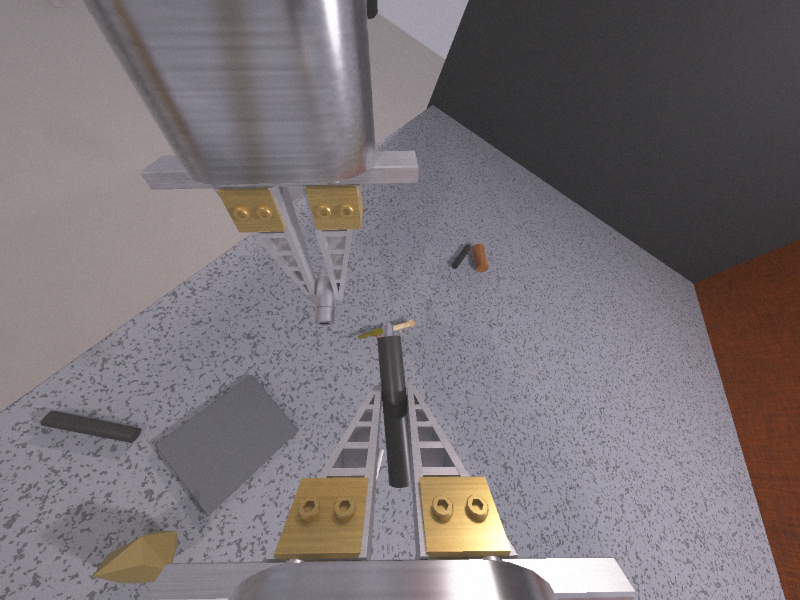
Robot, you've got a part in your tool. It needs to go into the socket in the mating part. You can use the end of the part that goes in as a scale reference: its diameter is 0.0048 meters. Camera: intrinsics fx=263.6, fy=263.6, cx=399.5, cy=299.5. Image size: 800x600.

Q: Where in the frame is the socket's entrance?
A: (324, 323)

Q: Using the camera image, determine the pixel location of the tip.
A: (387, 323)

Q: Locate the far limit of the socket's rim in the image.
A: (325, 324)

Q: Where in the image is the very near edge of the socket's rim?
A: (324, 322)

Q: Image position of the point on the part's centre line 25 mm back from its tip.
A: (392, 381)

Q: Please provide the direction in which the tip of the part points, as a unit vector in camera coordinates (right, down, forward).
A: [-0.10, -0.97, 0.22]

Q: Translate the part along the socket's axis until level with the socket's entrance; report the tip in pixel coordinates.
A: (387, 314)

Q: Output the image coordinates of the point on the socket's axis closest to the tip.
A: (324, 331)

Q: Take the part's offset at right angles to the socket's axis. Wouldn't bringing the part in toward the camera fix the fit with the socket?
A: No

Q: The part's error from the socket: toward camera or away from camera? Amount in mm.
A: Toward camera, 17 mm.

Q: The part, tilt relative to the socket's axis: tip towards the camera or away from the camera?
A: Towards
